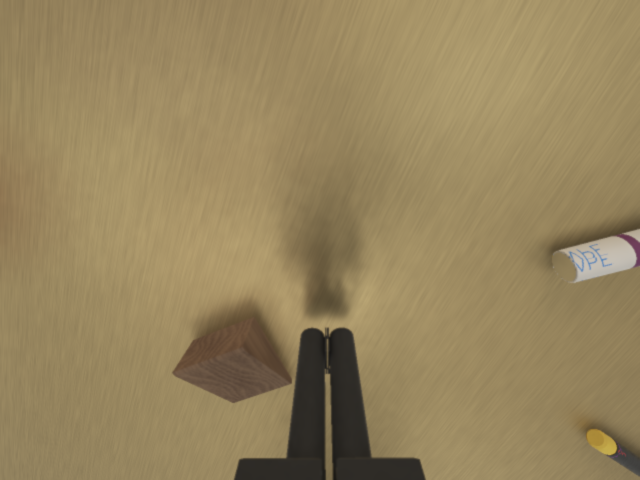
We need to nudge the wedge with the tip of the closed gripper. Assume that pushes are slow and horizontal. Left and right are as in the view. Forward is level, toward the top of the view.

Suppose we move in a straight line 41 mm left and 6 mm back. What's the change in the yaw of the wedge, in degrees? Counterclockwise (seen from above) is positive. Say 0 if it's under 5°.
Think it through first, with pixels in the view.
The push goes from (327, 338) to (237, 348).
In the view, it goes mostly left.
The center of mass is at (234, 363). Projected to the push's height, it's at (231, 371).
The push's line passes above the center of mass.
Pushing left, above the center of mass, turns it counterclockwise.
Answer: 31
